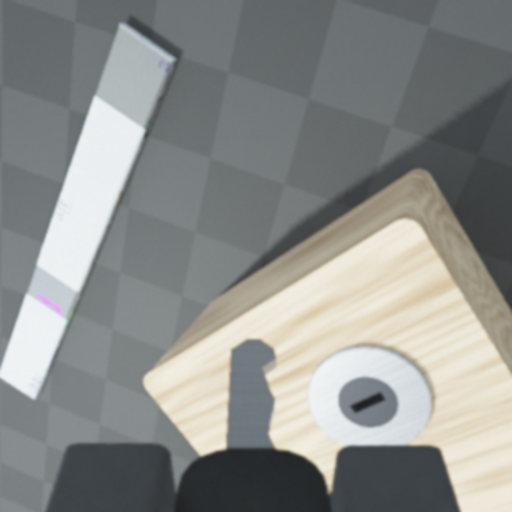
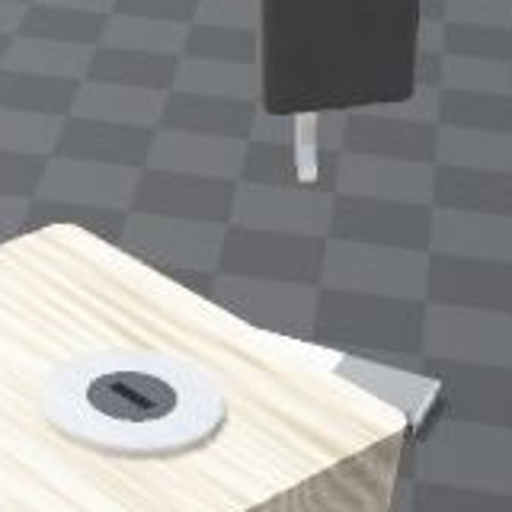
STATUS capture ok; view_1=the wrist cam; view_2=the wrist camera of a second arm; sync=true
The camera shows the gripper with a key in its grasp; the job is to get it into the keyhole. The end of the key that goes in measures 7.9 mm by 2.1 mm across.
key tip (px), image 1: [253, 343]
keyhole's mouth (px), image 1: [367, 402]
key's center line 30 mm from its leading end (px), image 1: [253, 479]
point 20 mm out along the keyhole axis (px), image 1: [354, 455]
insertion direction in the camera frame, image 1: [0.29, -0.49, 0.82]
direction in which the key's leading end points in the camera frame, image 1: [0.01, -0.65, 0.76]
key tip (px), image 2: [305, 176]
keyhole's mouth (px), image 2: [131, 396]
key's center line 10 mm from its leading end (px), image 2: [306, 127]
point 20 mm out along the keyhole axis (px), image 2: [143, 280]
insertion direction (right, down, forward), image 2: [-0.03, 0.80, 0.60]
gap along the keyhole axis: 0.0273 m
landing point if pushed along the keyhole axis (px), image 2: [281, 332]
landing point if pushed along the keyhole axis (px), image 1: [290, 285]
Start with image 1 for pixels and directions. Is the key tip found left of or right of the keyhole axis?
left
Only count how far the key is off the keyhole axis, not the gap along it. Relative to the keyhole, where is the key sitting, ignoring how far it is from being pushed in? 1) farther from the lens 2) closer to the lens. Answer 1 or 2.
2
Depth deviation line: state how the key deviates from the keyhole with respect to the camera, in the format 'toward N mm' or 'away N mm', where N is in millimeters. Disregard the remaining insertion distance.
toward 20.2 mm
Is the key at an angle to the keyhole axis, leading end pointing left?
yes
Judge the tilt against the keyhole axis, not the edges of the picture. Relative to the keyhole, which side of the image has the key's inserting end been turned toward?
Left
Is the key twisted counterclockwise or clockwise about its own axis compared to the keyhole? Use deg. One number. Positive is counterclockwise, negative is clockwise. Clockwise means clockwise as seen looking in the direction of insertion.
-39
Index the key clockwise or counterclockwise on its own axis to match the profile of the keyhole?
counterclockwise
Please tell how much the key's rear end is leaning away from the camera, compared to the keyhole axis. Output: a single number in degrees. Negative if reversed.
6
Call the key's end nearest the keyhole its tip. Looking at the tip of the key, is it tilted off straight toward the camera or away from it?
Toward
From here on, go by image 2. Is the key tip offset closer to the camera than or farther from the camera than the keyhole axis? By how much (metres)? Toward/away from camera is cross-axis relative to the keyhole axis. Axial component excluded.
farther, 0.0237 m
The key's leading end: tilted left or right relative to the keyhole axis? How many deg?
right, 6°
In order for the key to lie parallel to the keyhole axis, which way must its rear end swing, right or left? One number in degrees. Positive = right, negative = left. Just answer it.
6
